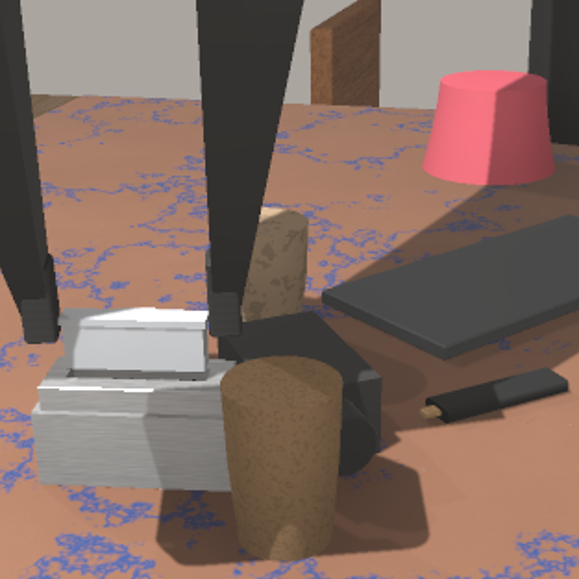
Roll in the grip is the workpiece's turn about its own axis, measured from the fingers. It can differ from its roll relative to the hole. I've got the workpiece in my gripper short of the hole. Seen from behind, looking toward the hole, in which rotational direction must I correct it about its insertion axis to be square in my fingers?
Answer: Counter-clockwise

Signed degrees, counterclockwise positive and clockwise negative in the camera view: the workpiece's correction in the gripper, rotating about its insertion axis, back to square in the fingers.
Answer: 8.3°
